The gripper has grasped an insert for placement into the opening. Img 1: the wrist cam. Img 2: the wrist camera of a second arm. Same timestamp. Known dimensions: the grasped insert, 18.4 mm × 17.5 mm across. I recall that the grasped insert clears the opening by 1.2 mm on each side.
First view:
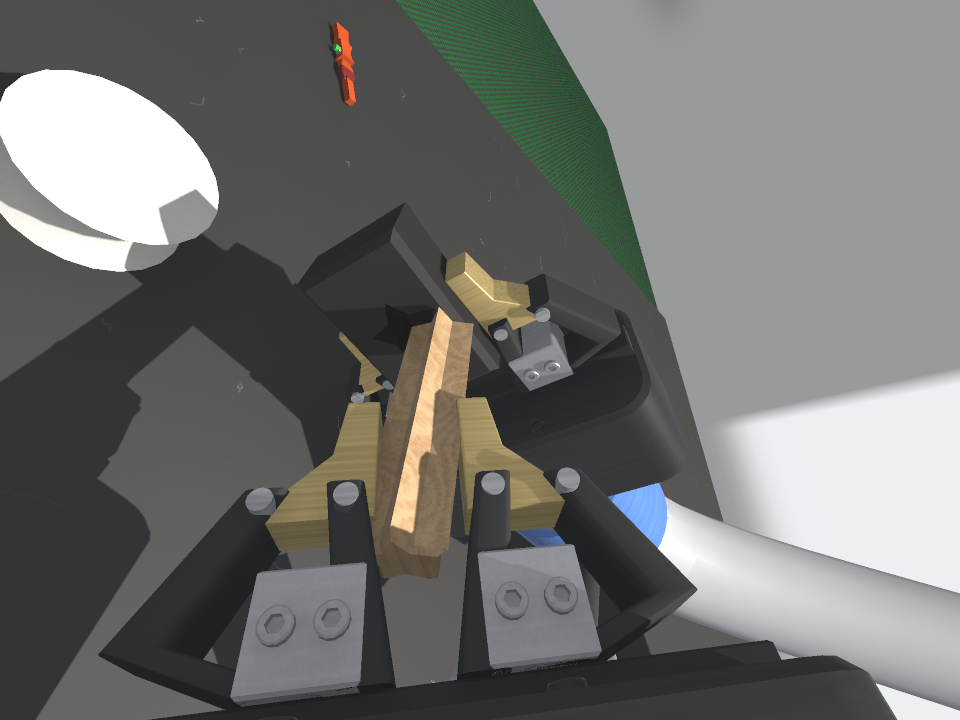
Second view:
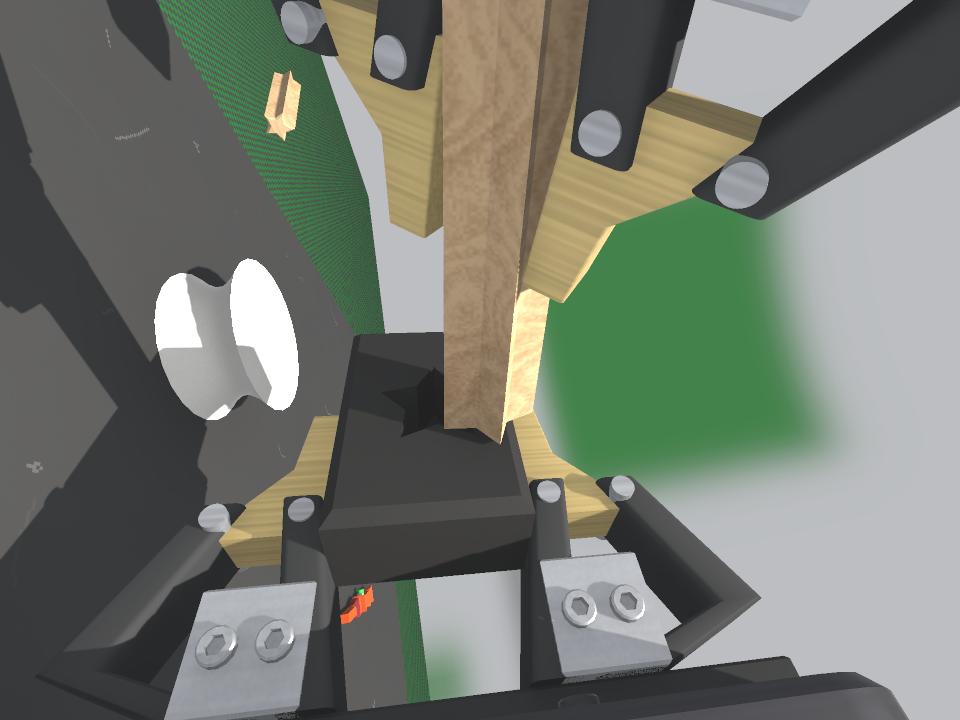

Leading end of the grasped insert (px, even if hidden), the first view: (444,331)
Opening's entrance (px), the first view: (409,332)
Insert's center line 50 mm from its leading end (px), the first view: (418,469)
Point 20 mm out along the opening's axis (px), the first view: (396,376)
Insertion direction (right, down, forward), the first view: [0.05, -0.62, 0.78]
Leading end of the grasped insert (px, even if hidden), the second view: (484,413)
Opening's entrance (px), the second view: (435,401)
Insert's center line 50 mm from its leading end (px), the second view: (502,156)
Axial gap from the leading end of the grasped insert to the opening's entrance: 0 mm
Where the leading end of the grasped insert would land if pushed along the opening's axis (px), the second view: (484,414)
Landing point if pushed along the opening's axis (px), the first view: (444,330)

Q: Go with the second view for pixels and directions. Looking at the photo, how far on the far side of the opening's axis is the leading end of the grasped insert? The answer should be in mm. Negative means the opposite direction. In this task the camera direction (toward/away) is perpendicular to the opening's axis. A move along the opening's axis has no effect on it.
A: -4

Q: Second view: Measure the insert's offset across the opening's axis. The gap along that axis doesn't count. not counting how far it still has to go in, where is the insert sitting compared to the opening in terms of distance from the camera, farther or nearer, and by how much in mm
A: nearer, 4 mm

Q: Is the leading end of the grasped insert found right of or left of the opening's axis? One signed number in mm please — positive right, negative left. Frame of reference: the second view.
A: 10

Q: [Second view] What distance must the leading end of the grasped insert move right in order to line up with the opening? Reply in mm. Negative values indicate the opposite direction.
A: -10

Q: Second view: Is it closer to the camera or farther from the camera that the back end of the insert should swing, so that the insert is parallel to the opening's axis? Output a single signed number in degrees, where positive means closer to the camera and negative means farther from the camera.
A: -0.7

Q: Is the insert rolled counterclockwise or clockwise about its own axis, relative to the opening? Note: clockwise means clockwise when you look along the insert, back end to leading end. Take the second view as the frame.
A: Clockwise
